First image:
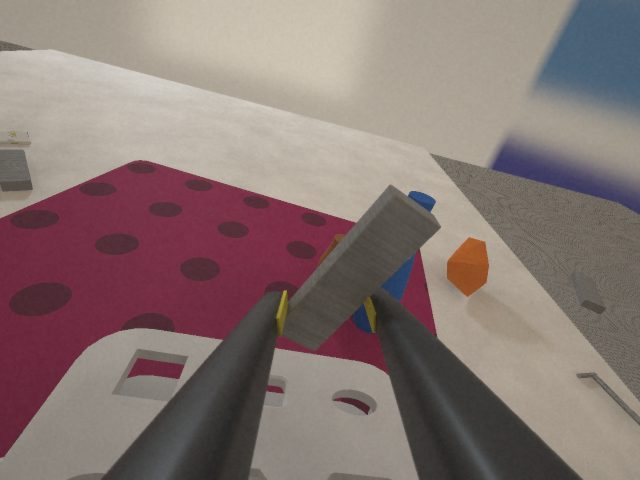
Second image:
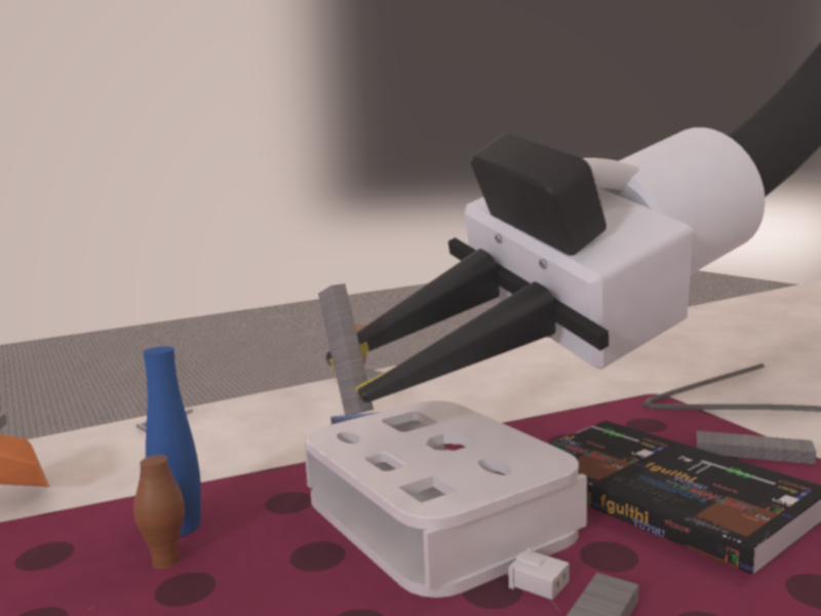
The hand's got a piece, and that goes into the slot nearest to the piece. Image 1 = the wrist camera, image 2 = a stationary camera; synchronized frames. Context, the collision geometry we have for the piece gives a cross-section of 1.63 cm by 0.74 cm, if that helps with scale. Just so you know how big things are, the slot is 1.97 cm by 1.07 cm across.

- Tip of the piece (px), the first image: (295, 333)
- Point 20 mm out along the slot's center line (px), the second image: (382, 418)

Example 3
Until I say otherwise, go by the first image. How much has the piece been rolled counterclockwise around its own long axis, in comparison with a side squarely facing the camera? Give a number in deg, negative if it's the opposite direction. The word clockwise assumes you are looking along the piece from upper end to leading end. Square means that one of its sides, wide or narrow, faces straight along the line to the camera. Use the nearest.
29
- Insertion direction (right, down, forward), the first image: [-0.24, 0.83, 0.50]
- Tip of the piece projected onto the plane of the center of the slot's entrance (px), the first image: (283, 374)

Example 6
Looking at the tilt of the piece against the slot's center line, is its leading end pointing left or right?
Left

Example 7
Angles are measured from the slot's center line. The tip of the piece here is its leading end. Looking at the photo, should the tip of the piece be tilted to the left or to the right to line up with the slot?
To the right.

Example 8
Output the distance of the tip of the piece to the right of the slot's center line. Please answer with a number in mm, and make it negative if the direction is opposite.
7.4

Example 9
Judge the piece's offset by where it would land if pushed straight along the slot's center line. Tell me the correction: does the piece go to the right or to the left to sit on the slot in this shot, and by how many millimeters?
To the left, 7.4 millimeters
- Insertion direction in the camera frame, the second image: [0.04, 0.98, 0.20]
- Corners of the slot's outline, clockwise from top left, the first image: (232, 371), (286, 378), (284, 406), (225, 398)
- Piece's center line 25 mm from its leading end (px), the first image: (340, 285)
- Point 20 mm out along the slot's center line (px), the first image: (267, 350)
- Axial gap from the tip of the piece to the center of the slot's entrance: 21.9 mm
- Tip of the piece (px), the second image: (359, 413)
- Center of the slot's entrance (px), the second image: (384, 460)
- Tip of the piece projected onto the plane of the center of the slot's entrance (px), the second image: (362, 458)
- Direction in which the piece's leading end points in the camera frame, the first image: [-0.58, 0.70, 0.42]
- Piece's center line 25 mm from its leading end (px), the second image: (347, 358)
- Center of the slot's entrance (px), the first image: (257, 388)

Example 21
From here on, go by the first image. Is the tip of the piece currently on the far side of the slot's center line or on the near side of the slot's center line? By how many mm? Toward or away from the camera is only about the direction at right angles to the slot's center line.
7.8 mm to the far side

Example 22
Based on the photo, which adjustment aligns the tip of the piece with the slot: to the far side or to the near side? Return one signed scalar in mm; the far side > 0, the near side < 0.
-7.8
